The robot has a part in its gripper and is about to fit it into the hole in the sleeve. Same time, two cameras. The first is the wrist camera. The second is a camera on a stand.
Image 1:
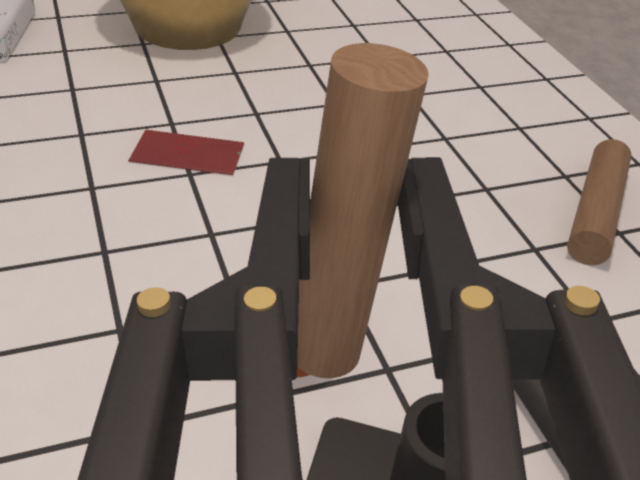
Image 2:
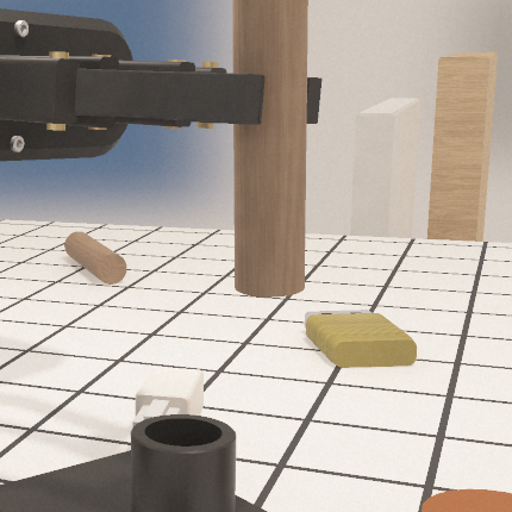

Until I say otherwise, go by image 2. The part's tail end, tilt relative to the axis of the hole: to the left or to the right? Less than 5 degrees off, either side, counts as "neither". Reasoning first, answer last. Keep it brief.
Tip at (269, 287)
50 mm back along its center line: (269, 74)
If it were straight, that would be at (275, 73)
The difference has a component of 5.7 px to the left
At about 4.56 px/mm, that's 5.7 / 4.56 = 1.3 mm
Its tail end leans asin(1.3 / 50) = 1° that way, so its tip points to the right
Final answer: neither
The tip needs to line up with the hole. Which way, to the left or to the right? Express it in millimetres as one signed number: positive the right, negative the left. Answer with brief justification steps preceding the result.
Tip at (269, 287), hole at (183, 431)
Gap along the axis ≈ 27.0 mm
Pushed straight in, it lands at (266, 394)
Its miss has a component of 82.7 px to the right
Scale that way ≈ 4.35 px/mm
Offset = 82.7 / 4.35 = 19.0 mm
Final answer: -19.0
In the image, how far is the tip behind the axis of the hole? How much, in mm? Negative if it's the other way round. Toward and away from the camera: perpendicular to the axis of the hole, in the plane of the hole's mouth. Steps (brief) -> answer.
Image 2: tip at (269, 287), hole at (183, 431)
Image 1: tip at (324, 349), hole at (450, 429)
Let g be the gap along the axis, d the offset away from image 2's camera, and s the offset to the right in image 2
s ≈ 19.0 mm
In image 2 it looks 34.8 mm out along the axis: 0.93 g + 0.36 d - 0.02 s = 34.8
In image 1 it looks 7.2 mm out along the axis: 0.61 g - 0.65 d + 0.46 s = 7.2
Solving: g = 27.1 mm, d = 27.8 mm
Final answer: 27.8
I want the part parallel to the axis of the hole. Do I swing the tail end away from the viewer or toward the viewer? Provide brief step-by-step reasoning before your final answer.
If it were straight, the part would be seen about 77° from end-on
It's seen about 74° from end-on
Its tail end leans 77 - 74 = 3° toward the viewer, so its tip points away from the viewer
Final answer: Away
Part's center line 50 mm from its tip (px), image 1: (360, 167)
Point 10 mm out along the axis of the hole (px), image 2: (183, 389)
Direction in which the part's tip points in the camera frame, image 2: [0.07, 0.96, 0.28]
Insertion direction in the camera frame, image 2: [0.03, 0.97, 0.24]
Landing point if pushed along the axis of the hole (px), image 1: (316, 421)
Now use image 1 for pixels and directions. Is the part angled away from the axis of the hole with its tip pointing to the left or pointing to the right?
Left
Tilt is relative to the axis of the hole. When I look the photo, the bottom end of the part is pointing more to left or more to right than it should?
left
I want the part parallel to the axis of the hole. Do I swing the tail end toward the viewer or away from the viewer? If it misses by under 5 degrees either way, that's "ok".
ok
